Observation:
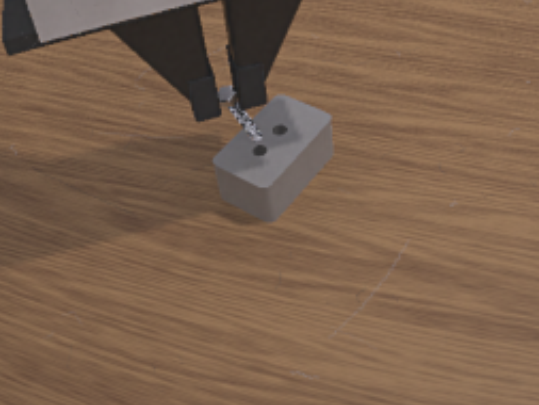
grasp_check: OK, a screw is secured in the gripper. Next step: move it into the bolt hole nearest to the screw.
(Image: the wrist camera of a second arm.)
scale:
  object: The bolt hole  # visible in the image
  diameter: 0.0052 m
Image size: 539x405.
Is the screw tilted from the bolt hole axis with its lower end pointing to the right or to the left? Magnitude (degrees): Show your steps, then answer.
Lower end at (257, 137)
20 mm back along its center line: (233, 104)
If it were straight, that would be at (250, 93)
The difference has a component of 18.5 px to the left
At about 3.1 px/mm, that's 18.5 / 3.1 = 6.0 mm
Its upper end leans asin(6.0 / 20) = 17° that way, so its lower end points to the right
=> 17° right
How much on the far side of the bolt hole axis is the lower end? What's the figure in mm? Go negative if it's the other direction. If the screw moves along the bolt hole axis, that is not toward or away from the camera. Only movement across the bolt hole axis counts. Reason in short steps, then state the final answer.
Lower end at (257, 137), bolt hole at (260, 150)
Gap along the axis ≈ 2.8 mm
Pushed straight in, it lands at (258, 142)
Its miss has a component of 8.1 px further from the camera
Scale that way ≈ 2.09 px/mm
Offset = 8.1 / 2.09 = 3.9 mm
=> 3.9
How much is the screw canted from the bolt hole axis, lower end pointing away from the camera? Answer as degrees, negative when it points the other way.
8
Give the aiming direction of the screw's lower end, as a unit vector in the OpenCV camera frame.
[0.34, 0.57, 0.75]
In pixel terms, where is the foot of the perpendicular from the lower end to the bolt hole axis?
(259, 145)
